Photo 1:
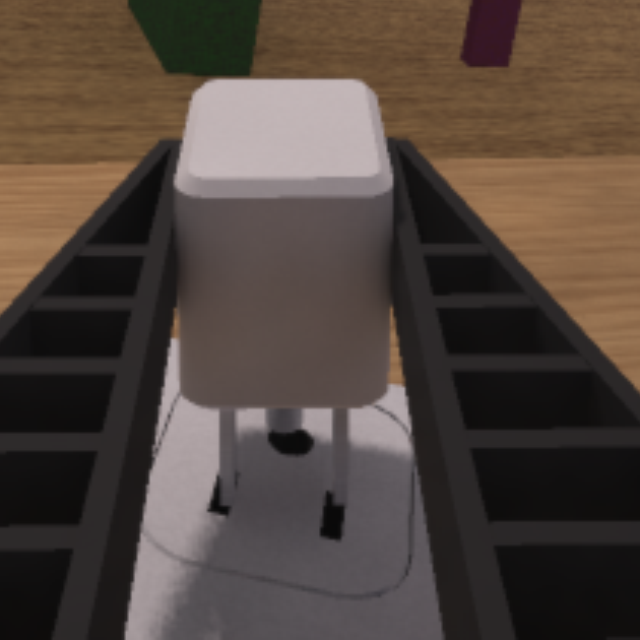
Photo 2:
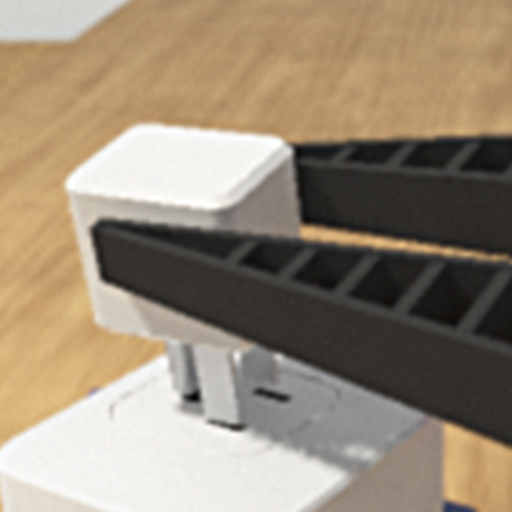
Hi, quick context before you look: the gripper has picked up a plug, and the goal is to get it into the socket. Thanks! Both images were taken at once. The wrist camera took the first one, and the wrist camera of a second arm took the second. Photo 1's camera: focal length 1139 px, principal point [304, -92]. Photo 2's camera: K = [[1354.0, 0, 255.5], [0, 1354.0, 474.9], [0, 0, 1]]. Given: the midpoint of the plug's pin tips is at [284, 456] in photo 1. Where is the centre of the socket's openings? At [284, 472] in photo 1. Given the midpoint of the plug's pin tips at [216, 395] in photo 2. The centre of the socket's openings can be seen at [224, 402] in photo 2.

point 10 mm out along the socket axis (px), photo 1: [297, 398]
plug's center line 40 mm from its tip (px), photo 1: [284, 143]
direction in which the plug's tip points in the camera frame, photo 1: [0.00, 0.97, 0.22]
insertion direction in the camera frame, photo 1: [-0.15, 0.96, 0.22]
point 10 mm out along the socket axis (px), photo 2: [220, 347]
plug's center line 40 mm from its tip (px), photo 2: [180, 173]
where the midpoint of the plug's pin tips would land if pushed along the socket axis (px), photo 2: [217, 401]
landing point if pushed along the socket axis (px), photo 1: [282, 464]
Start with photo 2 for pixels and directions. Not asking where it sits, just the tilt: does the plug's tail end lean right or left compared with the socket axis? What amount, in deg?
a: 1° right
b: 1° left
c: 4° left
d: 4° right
c
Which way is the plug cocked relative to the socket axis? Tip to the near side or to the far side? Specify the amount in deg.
far side, 7°
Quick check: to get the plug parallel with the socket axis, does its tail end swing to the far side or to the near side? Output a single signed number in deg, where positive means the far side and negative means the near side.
+7
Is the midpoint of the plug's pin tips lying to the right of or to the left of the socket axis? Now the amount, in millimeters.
left, 1.2 mm
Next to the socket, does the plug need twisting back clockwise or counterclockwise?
clockwise
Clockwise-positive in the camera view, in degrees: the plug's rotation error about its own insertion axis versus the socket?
-8°
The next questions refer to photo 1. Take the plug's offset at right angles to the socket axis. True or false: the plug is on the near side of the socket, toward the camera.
False
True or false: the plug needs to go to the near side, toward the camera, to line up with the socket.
True
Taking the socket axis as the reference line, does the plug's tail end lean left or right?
left
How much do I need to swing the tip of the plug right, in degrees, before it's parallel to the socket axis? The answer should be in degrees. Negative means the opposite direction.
-8
